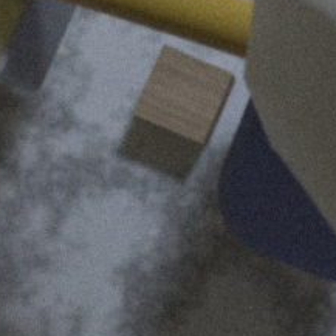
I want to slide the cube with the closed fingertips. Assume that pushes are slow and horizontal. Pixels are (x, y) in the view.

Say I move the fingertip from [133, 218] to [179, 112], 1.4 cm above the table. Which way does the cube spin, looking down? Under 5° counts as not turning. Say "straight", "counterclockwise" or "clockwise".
straight
